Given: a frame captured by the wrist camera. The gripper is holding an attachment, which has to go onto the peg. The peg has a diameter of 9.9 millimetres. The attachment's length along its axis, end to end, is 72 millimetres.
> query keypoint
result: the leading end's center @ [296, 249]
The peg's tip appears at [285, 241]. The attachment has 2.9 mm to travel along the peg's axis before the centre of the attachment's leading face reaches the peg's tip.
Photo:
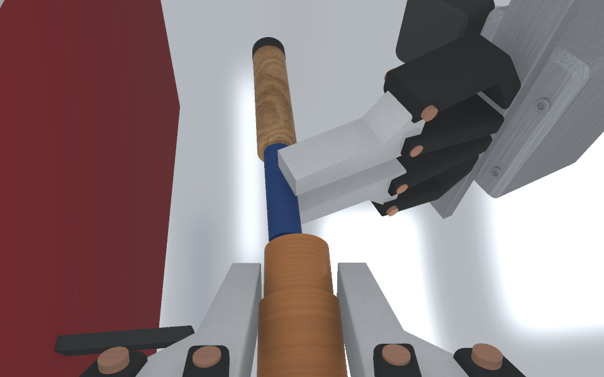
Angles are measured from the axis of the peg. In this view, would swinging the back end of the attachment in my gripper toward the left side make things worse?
Yes
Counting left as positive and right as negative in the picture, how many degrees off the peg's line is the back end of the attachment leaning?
3°
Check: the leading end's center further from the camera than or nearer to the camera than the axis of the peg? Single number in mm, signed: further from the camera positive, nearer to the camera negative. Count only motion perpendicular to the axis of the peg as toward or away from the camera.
0
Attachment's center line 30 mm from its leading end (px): [301, 362]
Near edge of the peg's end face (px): [284, 232]
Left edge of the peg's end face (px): [269, 242]
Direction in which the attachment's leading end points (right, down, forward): [-0.05, -0.79, 0.61]
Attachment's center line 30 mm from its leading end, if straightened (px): [309, 362]
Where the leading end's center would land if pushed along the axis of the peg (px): [295, 240]
